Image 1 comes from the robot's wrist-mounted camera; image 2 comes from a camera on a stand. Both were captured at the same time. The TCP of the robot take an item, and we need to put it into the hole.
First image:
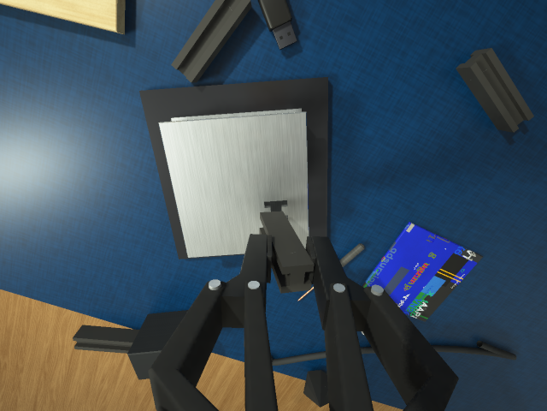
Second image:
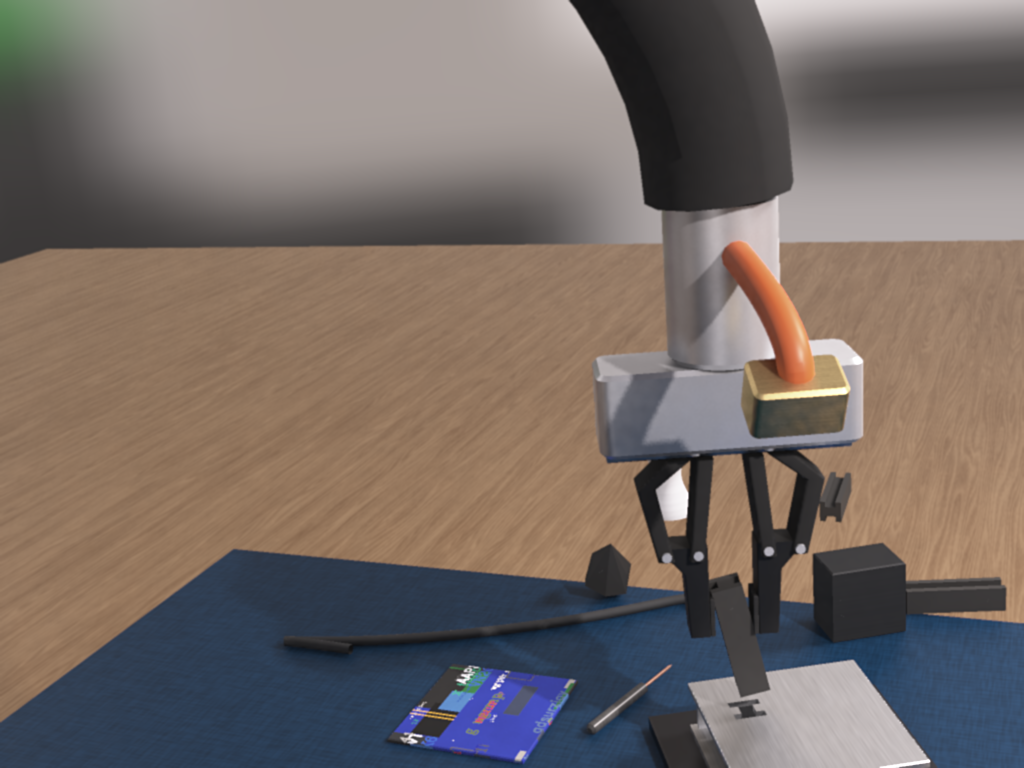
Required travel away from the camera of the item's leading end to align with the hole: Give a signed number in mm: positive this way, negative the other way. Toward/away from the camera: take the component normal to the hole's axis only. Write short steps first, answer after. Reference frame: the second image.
The second image: tip at (752, 686), hole at (747, 709)
The first image: tip at (270, 222), hole at (276, 211)
Let g be the gap along the axis, d the offset away from the second image's camera, and s the offset to the right in the second image
s ≈ 3.3 mm
In the second image it looks 11.1 mm out along the axis: 0.85 g + 0.52 d = 11.1
In the first image it looks 6.6 mm out along the axis: 0.41 g + 0.88 d - 0.25 s = 6.6
Solving: g = 11.0 mm, d = 3.3 mm
=> -3.3
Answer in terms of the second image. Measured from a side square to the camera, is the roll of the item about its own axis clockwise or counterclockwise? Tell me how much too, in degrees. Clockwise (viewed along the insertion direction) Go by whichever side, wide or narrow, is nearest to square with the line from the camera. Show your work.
Across its tip, its midline runs from (738, 690) to (767, 682)
Square to the camera, that would run from (737, 689) to (767, 682)
So it's rolled about 2° counterclockwise
=> Counterclockwise, 2 degrees
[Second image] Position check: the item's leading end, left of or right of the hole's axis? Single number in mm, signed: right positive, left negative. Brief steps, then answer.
Tip at (752, 686), hole at (747, 709)
Gap along the axis ≈ 10.9 mm
Pushed straight in, it lands at (753, 705)
Its miss has a component of 6.7 px right
Scale that way ≈ 2.03 px/mm
Offset = 6.7 / 2.03 = 3.3 mm
=> 3.3
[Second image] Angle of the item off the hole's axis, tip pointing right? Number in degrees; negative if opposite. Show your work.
Tip at (752, 686)
50 mm back along its center line: (728, 598)
If it were straight, that would be at (749, 595)
The difference has a component of 20.6 px left
At about 2.08 px/mm, that's 20.6 / 2.08 = 9.9 mm
Its rear end leans asin(9.9 / 50) = 11° that way, so its tip points right
=> 11
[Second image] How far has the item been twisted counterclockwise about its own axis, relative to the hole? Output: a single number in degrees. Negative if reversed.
-7
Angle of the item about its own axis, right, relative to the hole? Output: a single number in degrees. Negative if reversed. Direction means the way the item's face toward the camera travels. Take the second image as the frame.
-7
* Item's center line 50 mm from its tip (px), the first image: (292, 268)
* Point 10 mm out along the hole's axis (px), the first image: (276, 217)
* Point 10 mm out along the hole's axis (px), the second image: (746, 691)
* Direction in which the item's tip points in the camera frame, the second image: [0.28, 0.92, 0.27]
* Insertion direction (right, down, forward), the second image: [0.09, 0.95, 0.29]
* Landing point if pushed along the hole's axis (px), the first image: (270, 215)
